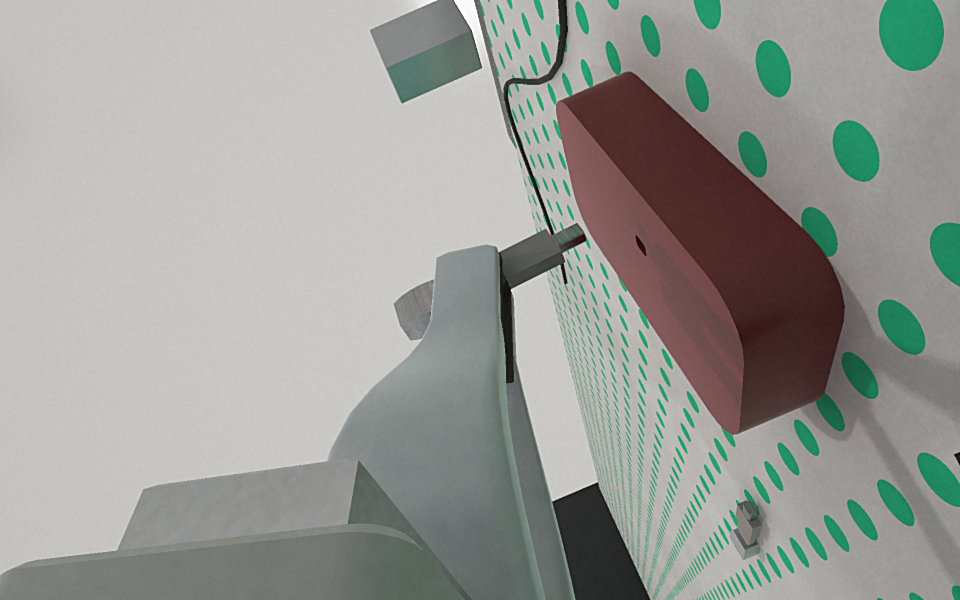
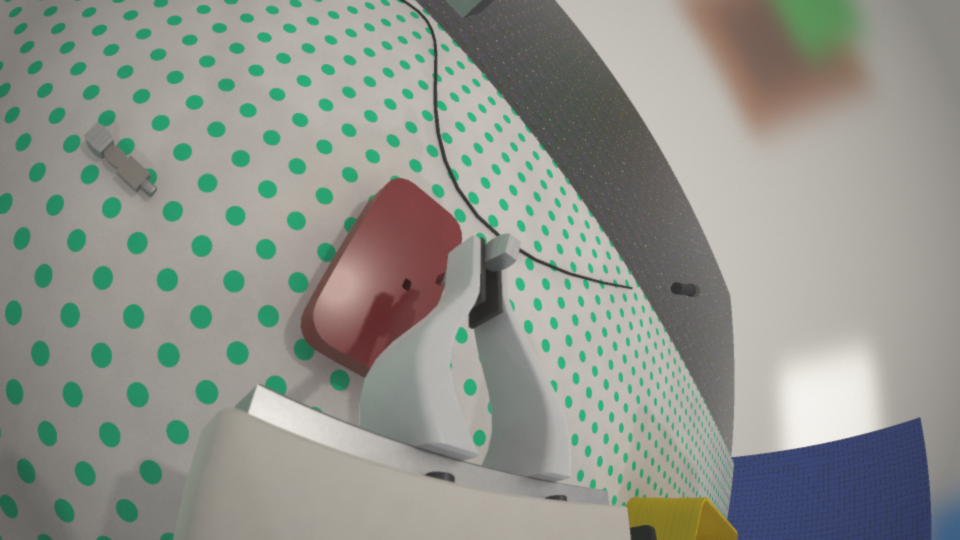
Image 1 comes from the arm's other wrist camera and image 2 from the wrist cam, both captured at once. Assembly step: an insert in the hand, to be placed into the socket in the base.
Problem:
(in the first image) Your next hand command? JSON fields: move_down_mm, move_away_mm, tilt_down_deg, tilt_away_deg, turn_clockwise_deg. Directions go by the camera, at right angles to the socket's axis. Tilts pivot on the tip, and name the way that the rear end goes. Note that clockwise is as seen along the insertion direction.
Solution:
{"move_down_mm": 7.0, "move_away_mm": 2.8, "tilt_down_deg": -3, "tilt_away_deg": 0, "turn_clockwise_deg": 4}
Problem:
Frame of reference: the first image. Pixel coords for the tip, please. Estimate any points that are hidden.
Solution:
(581, 231)
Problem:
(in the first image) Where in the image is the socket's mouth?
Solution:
(640, 245)
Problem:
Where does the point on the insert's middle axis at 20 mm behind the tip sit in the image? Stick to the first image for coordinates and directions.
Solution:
(488, 278)
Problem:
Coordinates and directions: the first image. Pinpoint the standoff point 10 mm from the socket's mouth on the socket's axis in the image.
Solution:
(593, 265)
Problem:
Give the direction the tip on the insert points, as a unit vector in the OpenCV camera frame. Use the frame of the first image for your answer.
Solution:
[0.89, -0.45, -0.02]
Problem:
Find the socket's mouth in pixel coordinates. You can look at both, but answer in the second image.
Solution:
(406, 284)
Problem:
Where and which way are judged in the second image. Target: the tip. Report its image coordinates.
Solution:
(439, 280)
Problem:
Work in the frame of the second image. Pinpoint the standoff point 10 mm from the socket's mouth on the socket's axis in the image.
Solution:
(421, 277)
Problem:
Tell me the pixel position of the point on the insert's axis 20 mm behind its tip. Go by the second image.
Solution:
(473, 265)
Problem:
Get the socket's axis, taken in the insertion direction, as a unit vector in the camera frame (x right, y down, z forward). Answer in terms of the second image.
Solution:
[-0.66, 0.28, 0.69]
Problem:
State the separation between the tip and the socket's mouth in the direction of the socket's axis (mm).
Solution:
10.0
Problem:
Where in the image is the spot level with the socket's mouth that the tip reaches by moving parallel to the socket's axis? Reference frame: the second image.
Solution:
(423, 287)
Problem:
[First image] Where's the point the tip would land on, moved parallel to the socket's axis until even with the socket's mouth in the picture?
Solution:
(630, 210)
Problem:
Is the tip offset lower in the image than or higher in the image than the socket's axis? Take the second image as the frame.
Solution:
Lower
